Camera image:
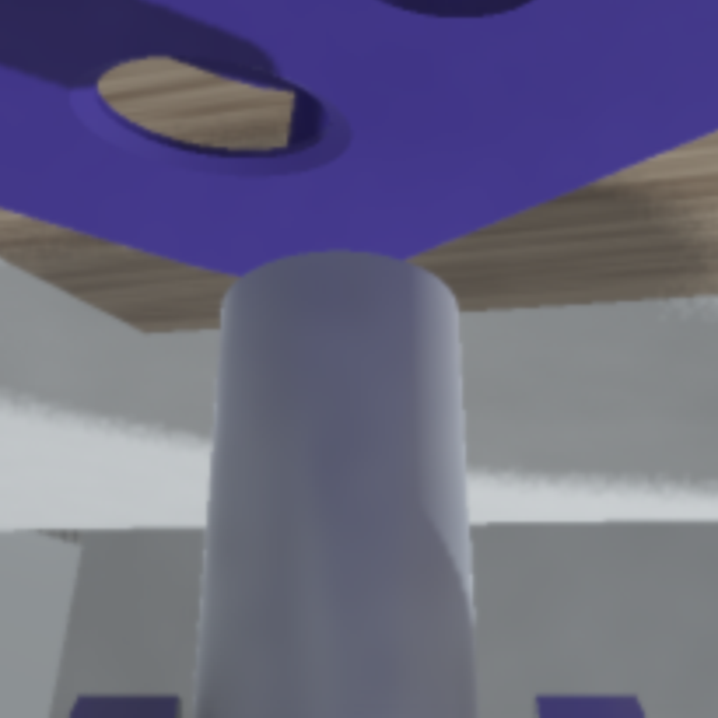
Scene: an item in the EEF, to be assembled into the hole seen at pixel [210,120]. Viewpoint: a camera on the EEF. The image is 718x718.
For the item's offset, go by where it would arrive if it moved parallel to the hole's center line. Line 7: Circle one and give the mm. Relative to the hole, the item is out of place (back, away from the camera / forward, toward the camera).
Forward, toward the camera, 4.9 mm
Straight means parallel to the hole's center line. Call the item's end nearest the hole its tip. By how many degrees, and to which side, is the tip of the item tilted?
5° to the left
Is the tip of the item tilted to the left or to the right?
The tip is tilted to the left.
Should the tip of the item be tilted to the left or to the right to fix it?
The tip should be tilted to the right.
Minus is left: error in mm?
12.8 mm
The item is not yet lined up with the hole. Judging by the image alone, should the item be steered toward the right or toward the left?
Toward the left
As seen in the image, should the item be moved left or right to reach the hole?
Left
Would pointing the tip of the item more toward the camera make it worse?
No
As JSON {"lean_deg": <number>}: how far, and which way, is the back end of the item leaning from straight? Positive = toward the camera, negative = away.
{"lean_deg": 13}
